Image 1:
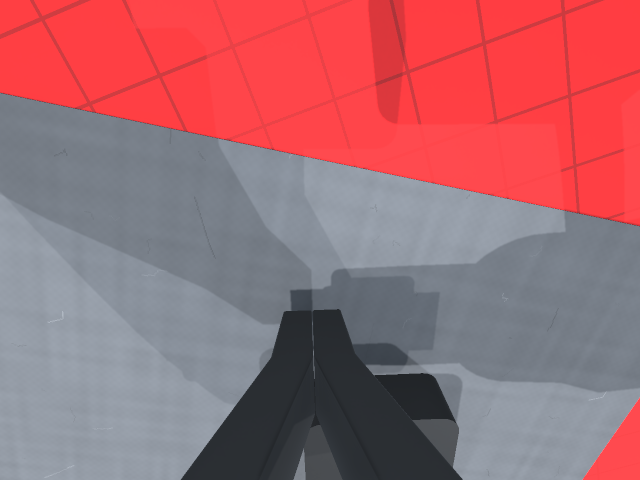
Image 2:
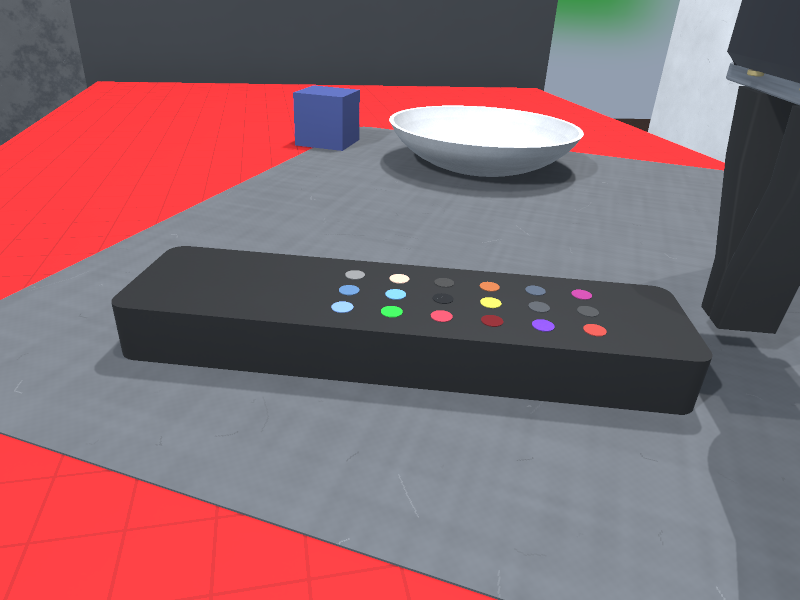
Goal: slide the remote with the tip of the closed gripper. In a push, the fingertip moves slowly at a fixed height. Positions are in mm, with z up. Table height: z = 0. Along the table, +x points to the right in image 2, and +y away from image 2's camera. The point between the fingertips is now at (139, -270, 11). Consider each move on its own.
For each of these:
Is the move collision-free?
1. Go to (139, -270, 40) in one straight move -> Yes.
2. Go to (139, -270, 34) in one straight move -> Yes.
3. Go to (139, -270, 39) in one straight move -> Yes.
